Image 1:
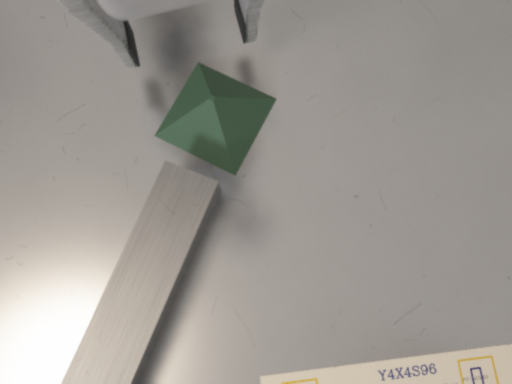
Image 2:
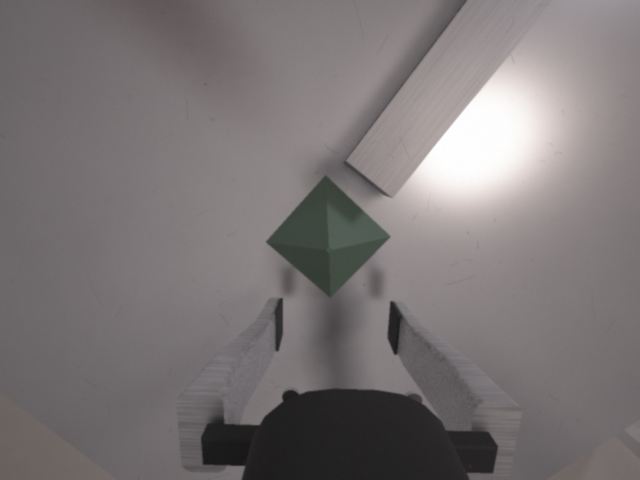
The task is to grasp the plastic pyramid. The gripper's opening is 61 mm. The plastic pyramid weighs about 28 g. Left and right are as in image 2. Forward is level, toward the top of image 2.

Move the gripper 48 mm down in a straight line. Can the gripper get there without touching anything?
No.
